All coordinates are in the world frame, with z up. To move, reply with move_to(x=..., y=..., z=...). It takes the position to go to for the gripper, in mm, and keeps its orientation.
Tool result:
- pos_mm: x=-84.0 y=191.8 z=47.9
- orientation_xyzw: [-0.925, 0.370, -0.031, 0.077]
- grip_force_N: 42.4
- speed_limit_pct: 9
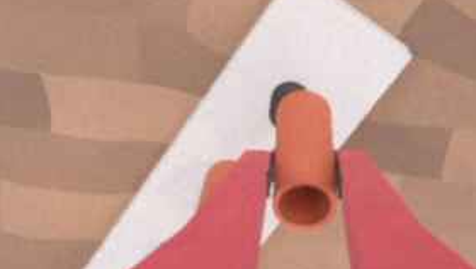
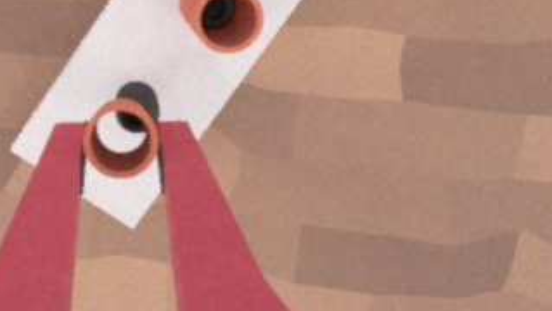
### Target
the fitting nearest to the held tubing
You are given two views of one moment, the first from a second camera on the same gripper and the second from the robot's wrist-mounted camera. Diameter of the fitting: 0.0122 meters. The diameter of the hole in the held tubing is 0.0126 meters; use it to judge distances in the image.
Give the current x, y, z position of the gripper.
x=-84.0 y=191.8 z=47.9
